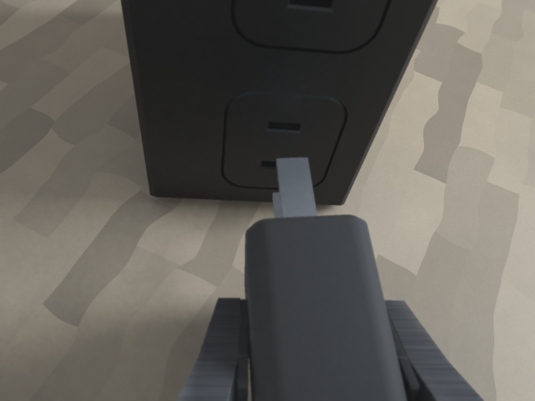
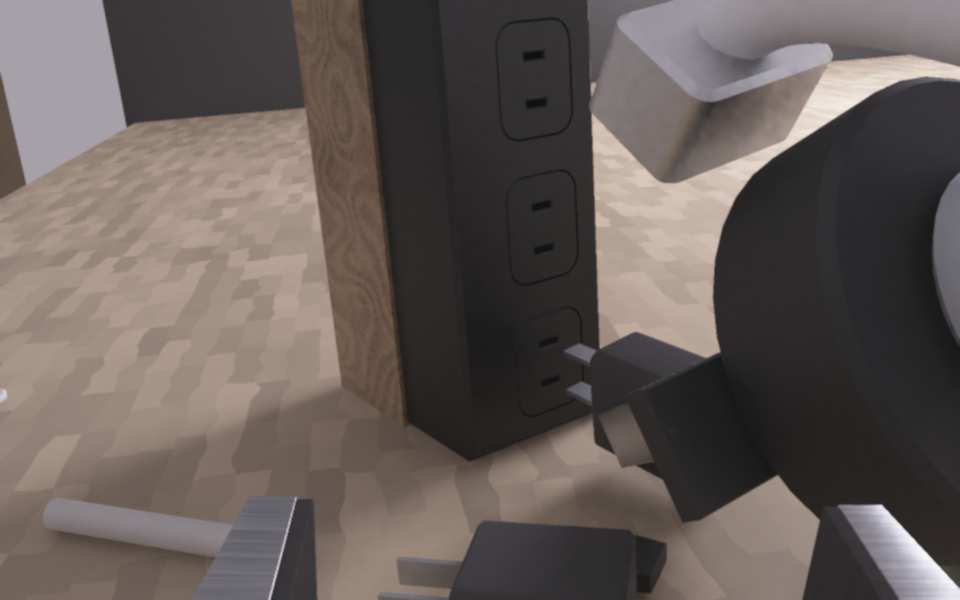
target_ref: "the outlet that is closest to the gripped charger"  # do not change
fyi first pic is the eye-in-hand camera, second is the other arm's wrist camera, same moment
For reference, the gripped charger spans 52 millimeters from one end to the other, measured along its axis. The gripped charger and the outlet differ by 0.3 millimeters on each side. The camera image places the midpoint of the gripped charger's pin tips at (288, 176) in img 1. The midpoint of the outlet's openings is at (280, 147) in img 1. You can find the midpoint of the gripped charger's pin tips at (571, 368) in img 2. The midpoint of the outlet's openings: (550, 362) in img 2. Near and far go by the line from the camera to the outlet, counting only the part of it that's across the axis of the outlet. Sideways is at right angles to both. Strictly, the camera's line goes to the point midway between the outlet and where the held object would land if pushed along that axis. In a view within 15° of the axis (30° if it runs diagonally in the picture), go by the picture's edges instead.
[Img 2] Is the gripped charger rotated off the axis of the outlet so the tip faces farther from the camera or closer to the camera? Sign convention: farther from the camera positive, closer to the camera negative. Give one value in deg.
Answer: -5
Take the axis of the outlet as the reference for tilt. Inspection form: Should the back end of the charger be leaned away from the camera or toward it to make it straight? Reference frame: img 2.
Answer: The back end should be leaned 5° toward the camera.
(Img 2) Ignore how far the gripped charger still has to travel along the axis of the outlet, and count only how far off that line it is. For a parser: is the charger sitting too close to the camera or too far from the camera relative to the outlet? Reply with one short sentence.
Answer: It is too far from the camera.
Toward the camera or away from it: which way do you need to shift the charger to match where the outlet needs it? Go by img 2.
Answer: Toward
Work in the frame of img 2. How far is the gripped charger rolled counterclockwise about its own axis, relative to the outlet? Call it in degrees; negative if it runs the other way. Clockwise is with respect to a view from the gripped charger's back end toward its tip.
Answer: 4
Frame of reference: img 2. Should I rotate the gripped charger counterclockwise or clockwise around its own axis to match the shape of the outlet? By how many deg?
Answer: clockwise, 4°
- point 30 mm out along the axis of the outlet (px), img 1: (287, 270)
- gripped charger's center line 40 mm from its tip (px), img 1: (314, 374)
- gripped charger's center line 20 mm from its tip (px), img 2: (621, 390)
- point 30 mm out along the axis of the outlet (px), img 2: (619, 392)
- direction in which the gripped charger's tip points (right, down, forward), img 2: [-0.62, -0.26, 0.74]
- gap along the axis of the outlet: 8.1 mm
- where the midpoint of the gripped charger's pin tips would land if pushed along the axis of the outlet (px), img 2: (554, 360)
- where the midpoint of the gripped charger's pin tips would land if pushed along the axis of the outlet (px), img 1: (286, 148)
